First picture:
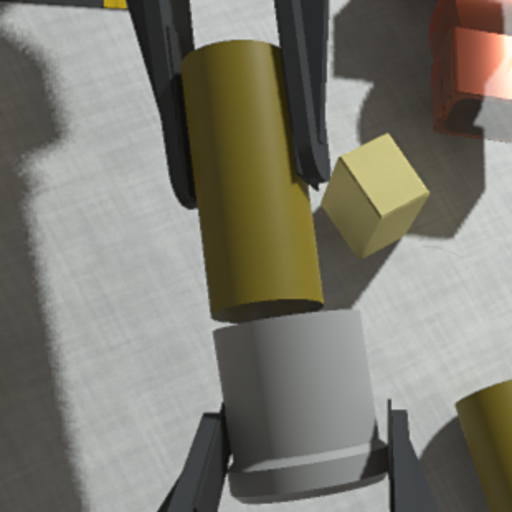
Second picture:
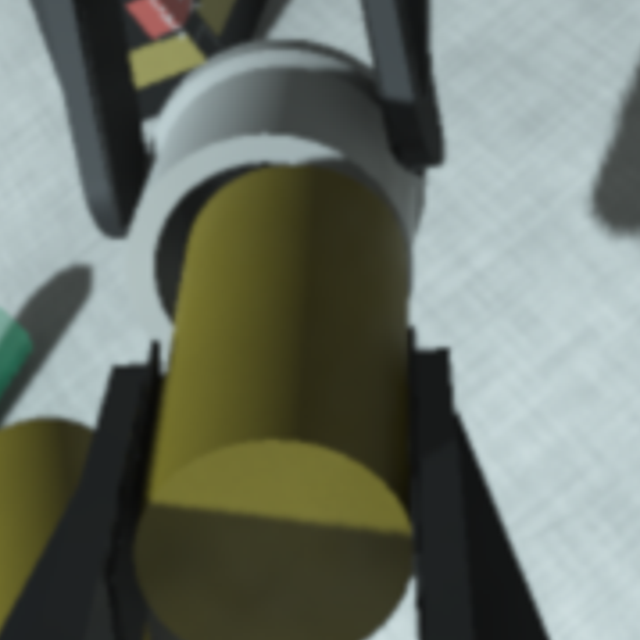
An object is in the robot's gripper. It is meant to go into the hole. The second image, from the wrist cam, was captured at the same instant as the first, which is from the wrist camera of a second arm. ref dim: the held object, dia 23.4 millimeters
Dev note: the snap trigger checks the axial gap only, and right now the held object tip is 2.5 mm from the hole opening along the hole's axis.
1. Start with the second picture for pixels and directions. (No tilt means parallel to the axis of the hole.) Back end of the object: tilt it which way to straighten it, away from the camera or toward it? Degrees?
Toward the camera, 6°
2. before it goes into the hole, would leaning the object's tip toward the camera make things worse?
yes
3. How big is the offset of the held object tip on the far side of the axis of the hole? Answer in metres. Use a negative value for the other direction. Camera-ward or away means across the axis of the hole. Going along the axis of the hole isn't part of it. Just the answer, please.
-0.002
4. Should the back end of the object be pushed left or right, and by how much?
Left, 2°
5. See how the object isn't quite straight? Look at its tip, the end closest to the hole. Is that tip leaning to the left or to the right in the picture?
Left
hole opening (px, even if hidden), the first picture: [287, 321]
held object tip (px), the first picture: [267, 311]
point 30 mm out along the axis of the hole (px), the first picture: [265, 178]
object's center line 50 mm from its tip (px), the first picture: [239, 81]
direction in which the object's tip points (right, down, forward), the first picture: [0.14, 0.99, -0.09]
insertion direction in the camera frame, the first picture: [0.15, 0.99, 0.03]
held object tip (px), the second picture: [297, 263]
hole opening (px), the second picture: [270, 271]
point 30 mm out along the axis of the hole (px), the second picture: [249, 385]
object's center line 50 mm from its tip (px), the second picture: [277, 533]
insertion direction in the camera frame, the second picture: [-0.08, -0.35, 0.93]
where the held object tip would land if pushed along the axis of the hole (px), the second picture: [299, 254]
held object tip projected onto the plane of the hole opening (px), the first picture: [269, 323]
